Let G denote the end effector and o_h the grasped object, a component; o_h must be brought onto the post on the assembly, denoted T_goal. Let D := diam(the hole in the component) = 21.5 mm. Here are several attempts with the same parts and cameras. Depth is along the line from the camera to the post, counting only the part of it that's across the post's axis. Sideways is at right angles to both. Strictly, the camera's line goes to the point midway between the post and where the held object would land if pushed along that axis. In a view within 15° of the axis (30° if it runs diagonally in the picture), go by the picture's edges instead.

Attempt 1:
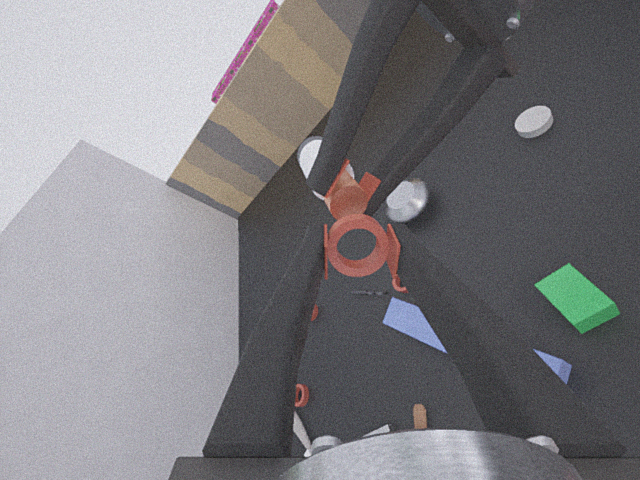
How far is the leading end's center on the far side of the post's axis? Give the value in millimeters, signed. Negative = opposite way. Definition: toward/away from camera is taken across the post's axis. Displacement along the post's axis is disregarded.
14.4
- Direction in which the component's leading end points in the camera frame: [0.01, -0.34, 0.94]
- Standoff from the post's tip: 12.1 mm

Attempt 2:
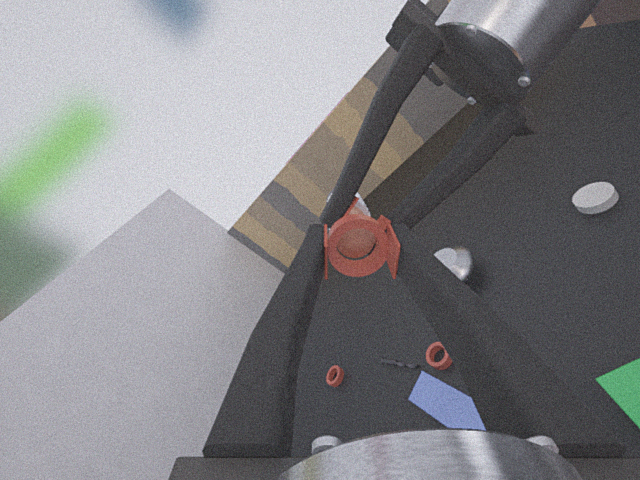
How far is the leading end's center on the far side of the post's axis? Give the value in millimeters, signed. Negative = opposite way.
0.0
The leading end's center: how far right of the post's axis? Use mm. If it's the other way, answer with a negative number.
0.0
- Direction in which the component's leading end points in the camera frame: [0.01, -0.34, 0.94]
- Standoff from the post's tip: 2.7 mm

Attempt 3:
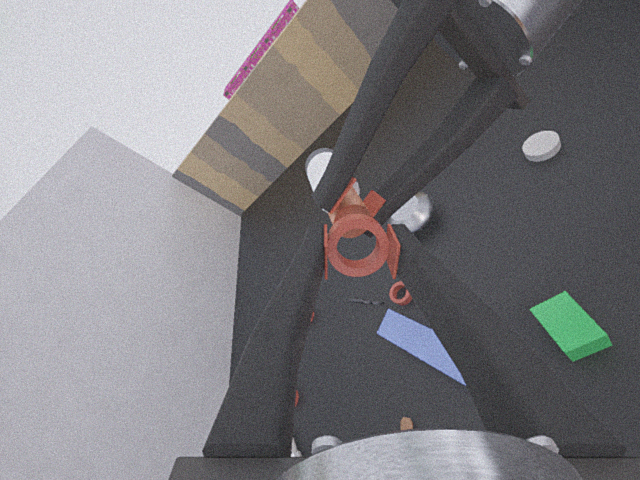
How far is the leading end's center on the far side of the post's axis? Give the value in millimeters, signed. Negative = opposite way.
6.0
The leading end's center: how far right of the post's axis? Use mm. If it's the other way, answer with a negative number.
-3.2
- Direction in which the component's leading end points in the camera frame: [0.01, -0.34, 0.94]
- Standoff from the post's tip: 9.4 mm
